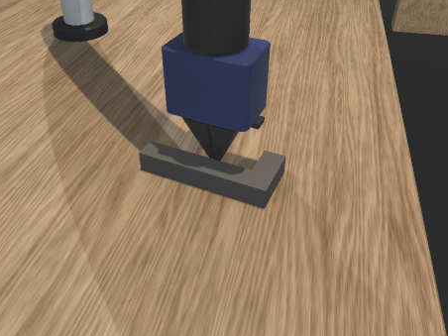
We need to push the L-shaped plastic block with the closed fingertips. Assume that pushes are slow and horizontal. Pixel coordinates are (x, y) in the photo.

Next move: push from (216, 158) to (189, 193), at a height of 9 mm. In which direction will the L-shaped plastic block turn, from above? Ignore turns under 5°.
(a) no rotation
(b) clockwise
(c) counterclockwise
c
